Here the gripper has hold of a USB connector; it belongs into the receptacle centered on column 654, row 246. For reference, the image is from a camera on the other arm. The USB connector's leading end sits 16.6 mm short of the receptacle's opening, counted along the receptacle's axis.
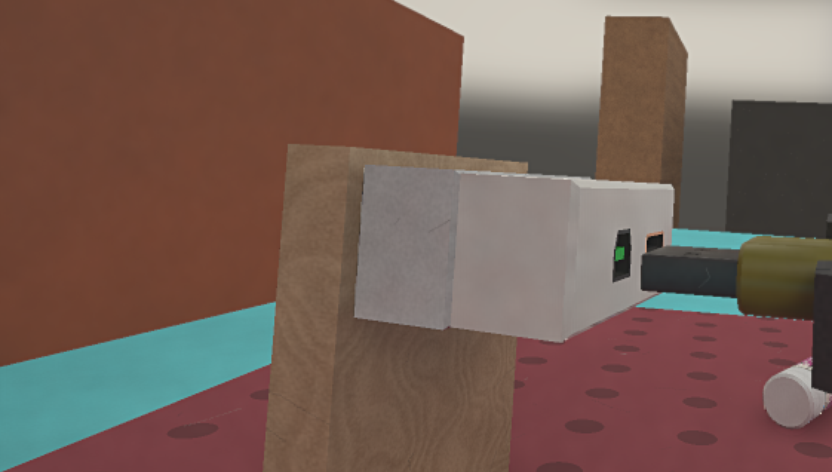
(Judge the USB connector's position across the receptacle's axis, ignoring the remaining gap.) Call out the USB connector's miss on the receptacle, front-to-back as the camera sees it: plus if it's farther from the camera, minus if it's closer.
-57.2 mm
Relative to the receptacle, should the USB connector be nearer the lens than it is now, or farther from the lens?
Farther
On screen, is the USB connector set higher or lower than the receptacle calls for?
lower
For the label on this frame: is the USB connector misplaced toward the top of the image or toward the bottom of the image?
Bottom
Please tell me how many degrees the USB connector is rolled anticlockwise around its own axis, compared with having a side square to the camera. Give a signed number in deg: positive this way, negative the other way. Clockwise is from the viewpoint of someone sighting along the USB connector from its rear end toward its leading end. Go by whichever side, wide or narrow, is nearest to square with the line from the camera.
+8
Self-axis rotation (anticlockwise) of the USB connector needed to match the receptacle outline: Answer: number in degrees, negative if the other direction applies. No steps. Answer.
-1
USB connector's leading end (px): (654, 266)
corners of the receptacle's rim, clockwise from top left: (646, 237), (663, 233), (661, 255), (645, 260)
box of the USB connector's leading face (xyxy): [639, 245, 666, 291]
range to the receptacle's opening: 15.2 cm
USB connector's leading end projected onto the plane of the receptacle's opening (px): (538, 255)
